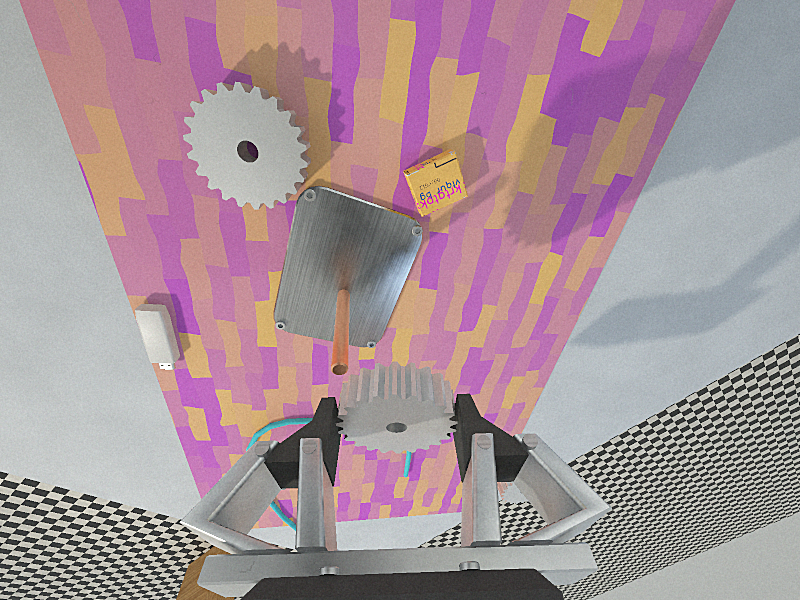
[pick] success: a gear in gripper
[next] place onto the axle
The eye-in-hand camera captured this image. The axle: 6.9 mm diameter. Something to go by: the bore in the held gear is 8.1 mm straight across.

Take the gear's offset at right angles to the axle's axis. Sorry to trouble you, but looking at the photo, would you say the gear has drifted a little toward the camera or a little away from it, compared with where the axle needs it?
away
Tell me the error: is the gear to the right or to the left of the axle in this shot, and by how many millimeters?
To the right, 22.6 millimeters
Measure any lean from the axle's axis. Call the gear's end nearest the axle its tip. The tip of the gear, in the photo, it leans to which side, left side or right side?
right
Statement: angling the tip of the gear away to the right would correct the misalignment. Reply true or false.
false
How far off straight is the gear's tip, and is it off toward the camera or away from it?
10°, toward the camera
